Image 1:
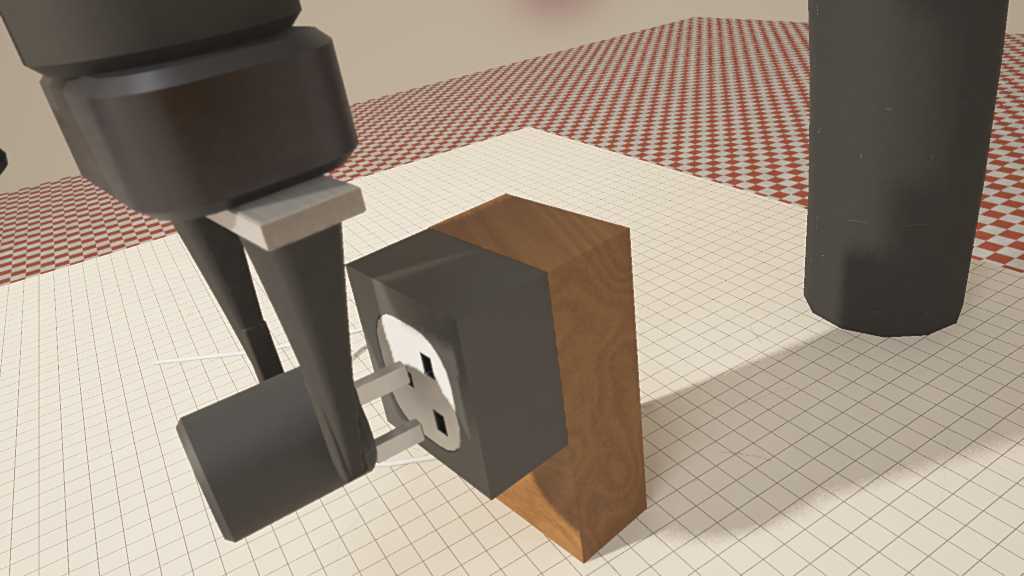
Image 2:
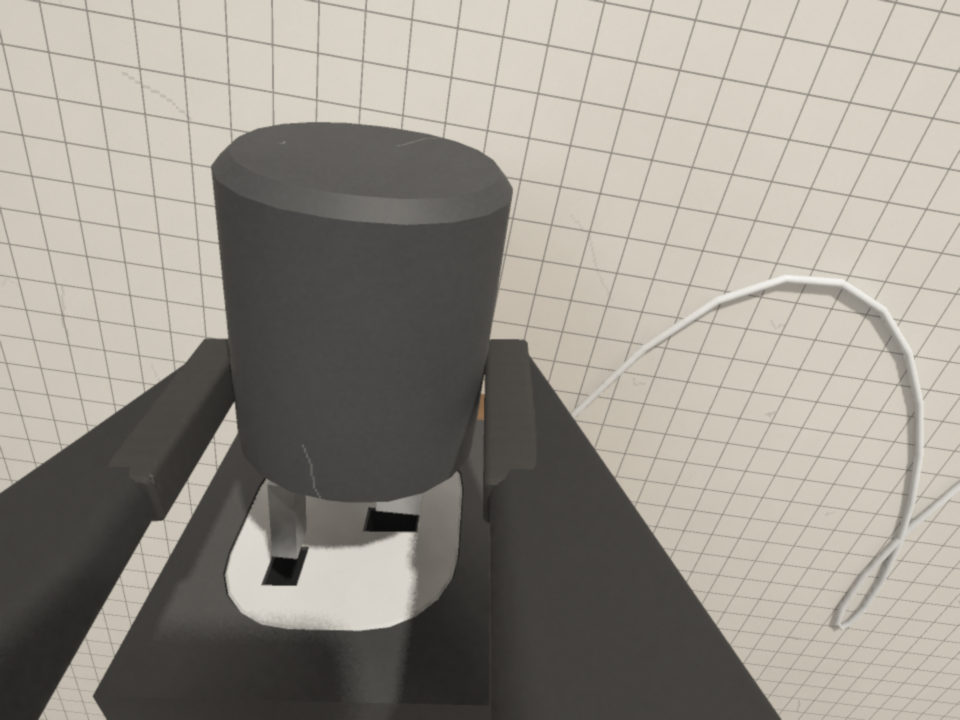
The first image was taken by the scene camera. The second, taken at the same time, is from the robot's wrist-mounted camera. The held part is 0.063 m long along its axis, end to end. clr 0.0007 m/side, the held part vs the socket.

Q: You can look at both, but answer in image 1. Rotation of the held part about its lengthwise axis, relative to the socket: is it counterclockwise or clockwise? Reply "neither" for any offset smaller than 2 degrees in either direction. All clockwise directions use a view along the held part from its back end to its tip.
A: neither
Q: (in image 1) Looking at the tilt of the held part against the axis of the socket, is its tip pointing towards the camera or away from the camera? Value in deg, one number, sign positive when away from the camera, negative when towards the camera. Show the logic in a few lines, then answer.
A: Tip at [400, 387]
50 mm back along its center line: [245, 461]
If it were straight, that would be at [252, 471]
The difference has a component of 3.2 px away from the camera
At about 0.58 px/mm, that's 3.2 / 0.58 = 5.5 mm
Its back end leans asin(5.5 / 50) = 6° that way, so its tip points towards the camera
So: -6
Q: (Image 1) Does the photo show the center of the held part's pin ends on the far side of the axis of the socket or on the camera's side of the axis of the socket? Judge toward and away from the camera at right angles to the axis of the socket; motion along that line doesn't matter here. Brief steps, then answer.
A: Image 1: tip at [400, 387], socket at [416, 383]
Image 2: tip at [358, 502], socket at [352, 518]
Let g be the gap along the axis, d the offset away from image 1's camera, and s the offset downward in image 1
s ≈ -1.6 mm
In image 1 it looks 5.0 mm out along the axis: 0.93 g + 0.38 d = 5.0
In image 2 it looks 1.5 mm across the axis (right is positive): 0.95 d - 0.32 s = 1.5
Solving: g = 5.0 mm, d = 1.0 mm
So: Far side
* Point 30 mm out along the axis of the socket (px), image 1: [334, 431]
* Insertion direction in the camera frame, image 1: [0.74, -0.40, 0.54]
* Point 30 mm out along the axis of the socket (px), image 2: [331, 388]
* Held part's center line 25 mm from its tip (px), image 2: [362, 391]
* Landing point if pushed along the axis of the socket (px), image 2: [361, 521]
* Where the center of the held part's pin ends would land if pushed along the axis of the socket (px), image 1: [413, 380]
